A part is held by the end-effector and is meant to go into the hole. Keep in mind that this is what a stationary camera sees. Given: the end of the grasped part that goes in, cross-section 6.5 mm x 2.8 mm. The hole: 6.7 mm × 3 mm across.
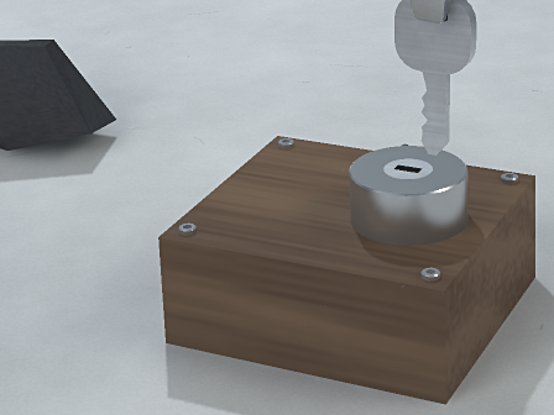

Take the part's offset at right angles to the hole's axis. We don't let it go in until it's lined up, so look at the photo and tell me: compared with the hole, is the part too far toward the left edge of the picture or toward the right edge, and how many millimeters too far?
Toward the right edge, 6.5 mm
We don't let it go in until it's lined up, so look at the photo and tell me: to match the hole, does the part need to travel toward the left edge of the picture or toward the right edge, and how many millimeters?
Toward the left edge, 6.5 mm
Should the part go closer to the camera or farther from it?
Farther
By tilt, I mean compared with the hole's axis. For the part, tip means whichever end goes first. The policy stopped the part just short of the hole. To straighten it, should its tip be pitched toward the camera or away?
Its tip should be pitched away from the camera.
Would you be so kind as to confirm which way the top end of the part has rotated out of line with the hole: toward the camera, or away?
Away
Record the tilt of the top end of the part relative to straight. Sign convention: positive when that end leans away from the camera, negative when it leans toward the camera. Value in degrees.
3°
